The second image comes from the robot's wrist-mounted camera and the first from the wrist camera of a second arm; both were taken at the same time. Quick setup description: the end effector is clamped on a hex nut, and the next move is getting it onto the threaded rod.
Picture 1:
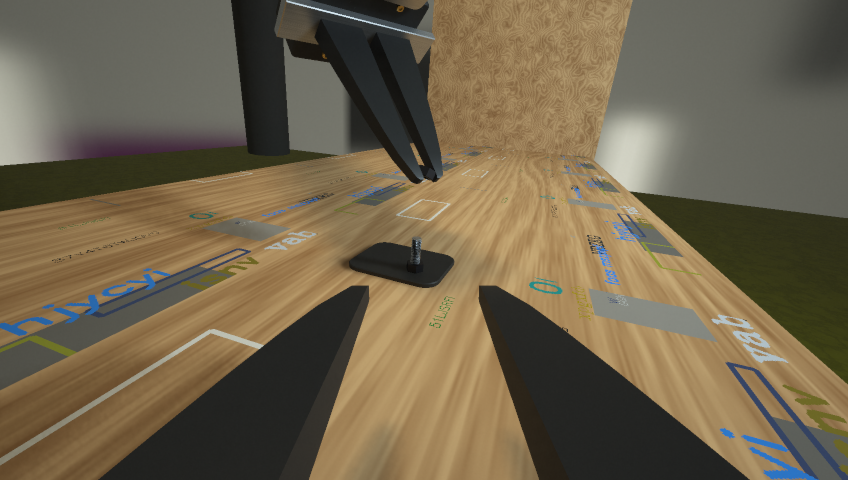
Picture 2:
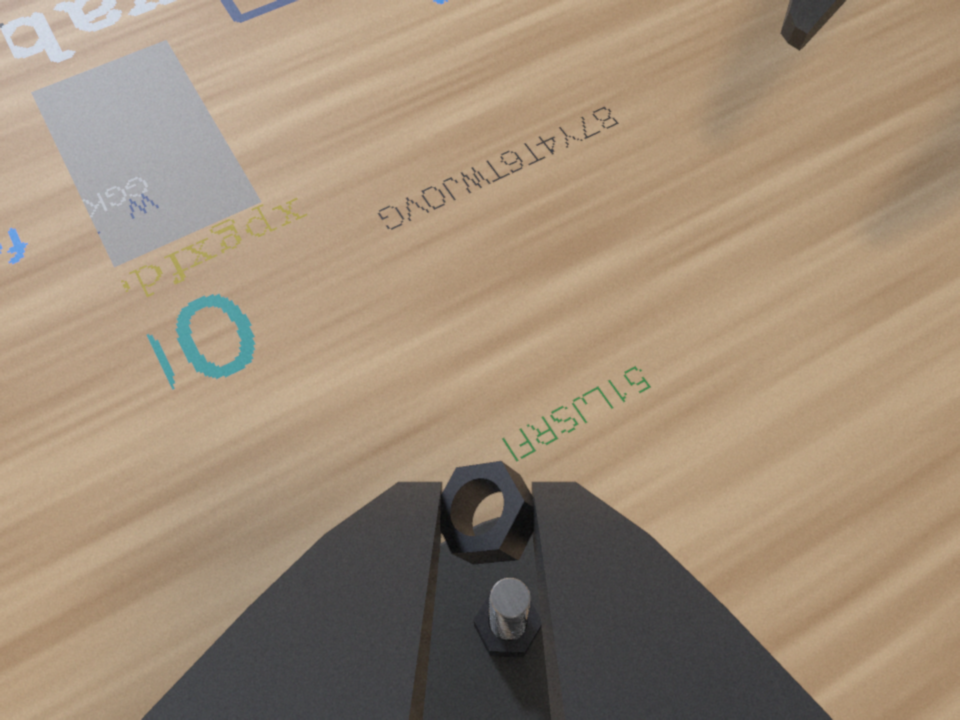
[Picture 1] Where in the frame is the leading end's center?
[423, 176]

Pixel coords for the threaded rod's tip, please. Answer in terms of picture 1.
[416, 238]

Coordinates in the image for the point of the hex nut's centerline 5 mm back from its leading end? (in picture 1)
[427, 168]

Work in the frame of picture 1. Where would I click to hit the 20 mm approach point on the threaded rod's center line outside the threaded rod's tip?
[419, 205]

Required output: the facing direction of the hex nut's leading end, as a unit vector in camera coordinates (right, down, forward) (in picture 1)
[-0.41, 0.91, 0.03]

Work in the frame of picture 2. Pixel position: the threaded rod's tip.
[510, 597]

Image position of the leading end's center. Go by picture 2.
[498, 520]

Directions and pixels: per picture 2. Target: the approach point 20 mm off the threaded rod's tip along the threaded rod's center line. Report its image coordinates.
[513, 559]

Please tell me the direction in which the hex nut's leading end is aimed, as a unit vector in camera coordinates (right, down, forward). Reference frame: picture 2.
[0.46, 0.41, 0.79]

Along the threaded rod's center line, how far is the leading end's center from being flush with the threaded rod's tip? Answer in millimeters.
36 mm

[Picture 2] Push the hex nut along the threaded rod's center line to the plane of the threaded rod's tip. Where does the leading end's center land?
[495, 597]

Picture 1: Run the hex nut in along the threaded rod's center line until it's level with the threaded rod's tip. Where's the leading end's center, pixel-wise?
[419, 237]

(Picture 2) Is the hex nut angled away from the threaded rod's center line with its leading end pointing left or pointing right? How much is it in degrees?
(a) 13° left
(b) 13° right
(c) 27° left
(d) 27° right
d

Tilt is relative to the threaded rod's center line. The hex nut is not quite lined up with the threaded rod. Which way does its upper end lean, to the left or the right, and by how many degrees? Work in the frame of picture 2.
To the left, 27°

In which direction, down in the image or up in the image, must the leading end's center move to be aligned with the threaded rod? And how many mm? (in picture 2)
0 mm

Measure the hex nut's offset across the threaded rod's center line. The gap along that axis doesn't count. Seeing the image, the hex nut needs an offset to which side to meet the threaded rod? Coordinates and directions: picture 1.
The left

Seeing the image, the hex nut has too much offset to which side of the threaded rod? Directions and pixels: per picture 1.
The right

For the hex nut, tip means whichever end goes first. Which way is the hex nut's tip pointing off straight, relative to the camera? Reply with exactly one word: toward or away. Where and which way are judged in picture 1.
toward

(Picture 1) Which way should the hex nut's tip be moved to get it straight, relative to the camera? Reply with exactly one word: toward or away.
away
